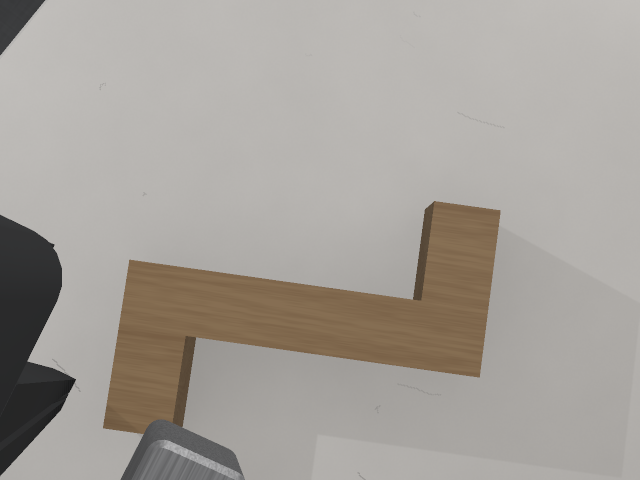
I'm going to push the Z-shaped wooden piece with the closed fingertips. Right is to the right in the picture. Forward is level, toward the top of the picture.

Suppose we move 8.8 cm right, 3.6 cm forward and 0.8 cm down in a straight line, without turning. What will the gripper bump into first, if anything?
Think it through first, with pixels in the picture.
Path of the gripper's tip: (58, 388) to (290, 293)
Height above the table: 3.2 cm to 2.4 cm
After 2.5 cm, a finger hits the Z-shaped wooden piece at (131, 366).
Answer: The Z-shaped wooden piece
